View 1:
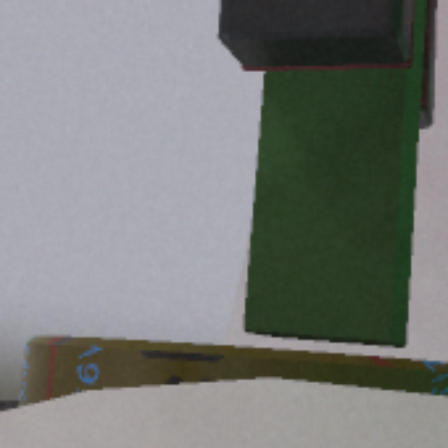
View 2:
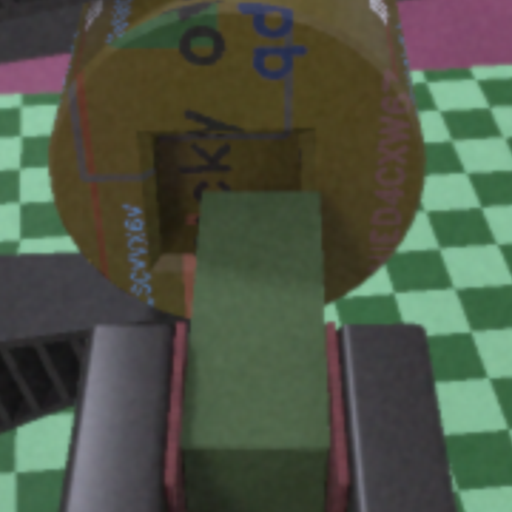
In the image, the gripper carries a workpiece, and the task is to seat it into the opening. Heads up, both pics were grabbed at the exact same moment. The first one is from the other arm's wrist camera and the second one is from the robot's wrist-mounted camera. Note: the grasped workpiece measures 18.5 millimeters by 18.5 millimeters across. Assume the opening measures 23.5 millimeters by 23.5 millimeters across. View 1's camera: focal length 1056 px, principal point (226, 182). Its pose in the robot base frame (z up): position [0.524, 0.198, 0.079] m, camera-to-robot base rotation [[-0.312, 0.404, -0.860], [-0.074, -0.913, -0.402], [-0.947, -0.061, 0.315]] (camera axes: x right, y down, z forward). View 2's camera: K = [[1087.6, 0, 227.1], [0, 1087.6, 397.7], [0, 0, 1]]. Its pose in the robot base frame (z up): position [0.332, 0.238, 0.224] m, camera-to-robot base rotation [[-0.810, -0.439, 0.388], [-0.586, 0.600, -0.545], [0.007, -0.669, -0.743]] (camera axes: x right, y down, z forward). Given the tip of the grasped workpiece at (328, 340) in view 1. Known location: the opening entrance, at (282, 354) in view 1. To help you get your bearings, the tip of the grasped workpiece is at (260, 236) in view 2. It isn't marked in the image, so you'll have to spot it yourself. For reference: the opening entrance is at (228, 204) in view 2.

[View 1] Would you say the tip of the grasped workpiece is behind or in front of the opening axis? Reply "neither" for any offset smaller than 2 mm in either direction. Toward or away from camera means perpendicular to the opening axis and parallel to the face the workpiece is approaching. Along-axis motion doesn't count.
behind
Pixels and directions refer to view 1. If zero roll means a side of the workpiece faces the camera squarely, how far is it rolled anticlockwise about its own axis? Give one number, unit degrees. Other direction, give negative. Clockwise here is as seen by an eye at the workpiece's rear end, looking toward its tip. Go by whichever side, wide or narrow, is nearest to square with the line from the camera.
-10
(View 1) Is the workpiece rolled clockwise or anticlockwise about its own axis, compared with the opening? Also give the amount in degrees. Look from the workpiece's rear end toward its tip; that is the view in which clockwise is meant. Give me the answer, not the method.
0 degrees
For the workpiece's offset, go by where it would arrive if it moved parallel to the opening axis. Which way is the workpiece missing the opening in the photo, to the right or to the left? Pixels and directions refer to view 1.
It's missing it to the right.
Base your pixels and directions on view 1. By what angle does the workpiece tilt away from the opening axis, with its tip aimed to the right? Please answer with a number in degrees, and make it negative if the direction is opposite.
-1
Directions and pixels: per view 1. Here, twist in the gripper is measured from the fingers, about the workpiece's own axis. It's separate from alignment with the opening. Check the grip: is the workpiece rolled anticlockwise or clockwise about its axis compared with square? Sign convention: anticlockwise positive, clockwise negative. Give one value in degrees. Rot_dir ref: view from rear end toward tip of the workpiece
0
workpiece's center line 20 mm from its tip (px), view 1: (338, 191)
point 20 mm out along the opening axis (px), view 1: (291, 200)
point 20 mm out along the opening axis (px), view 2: (225, 282)
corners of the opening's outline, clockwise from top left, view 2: (150, 141), (302, 140), (299, 261), (161, 262)
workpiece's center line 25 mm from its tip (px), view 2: (258, 342)
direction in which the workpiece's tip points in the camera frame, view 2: [0.03, -0.72, 0.69]
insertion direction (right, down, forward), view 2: [0.02, -0.71, 0.71]
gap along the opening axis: 2 mm
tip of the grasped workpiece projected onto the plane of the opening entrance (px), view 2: (260, 228)
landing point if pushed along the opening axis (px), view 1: (327, 357)
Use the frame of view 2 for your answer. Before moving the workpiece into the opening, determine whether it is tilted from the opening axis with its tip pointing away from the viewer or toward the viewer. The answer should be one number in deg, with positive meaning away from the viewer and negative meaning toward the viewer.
-1
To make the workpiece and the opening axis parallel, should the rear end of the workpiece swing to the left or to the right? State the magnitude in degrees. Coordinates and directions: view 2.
1 degree right
